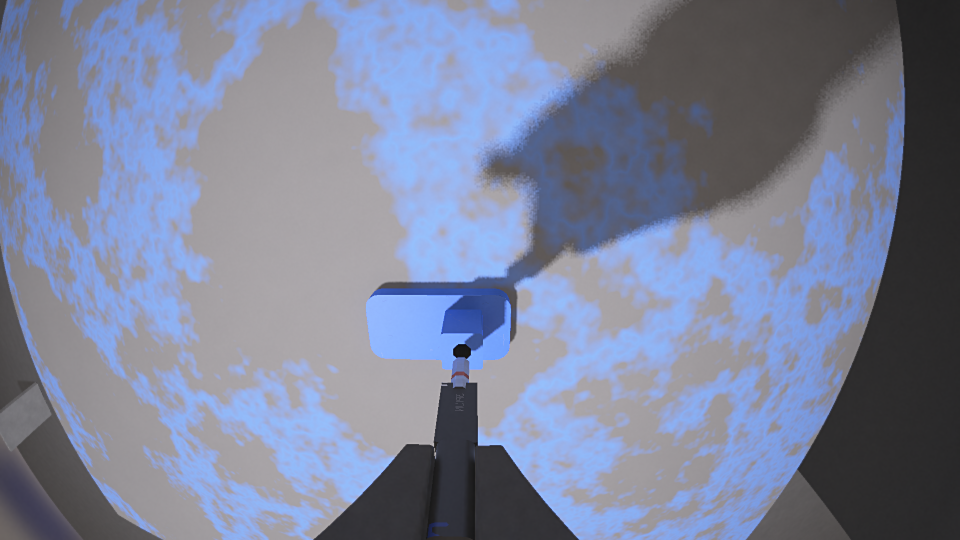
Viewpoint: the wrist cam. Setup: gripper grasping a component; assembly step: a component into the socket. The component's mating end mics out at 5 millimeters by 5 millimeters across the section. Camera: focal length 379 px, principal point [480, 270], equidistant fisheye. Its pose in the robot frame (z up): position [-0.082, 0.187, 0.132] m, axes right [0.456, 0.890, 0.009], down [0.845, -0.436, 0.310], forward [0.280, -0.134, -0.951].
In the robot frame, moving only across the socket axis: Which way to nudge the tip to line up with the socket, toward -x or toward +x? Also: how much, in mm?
0.0 mm

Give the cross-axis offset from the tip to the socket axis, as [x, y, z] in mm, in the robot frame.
[0.0, 0.0, 0.0]

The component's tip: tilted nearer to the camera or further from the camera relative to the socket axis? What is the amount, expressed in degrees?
0 degrees

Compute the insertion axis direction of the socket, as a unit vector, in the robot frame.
[0.00, 0.00, -1.00]

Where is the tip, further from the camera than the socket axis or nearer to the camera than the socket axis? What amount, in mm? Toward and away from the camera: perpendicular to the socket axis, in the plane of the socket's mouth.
0.0 mm

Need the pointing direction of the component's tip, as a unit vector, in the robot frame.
[0.00, 0.00, -1.00]

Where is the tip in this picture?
[461, 363]

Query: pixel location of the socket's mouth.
[462, 352]

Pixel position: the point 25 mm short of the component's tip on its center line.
[457, 416]

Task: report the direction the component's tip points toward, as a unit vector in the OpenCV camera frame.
[-0.01, -0.31, 0.95]

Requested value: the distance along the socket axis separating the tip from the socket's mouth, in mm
7.2 mm

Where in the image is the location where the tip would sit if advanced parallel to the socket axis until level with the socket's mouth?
[462, 352]

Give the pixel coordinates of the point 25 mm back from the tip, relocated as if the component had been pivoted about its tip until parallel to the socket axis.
[457, 416]
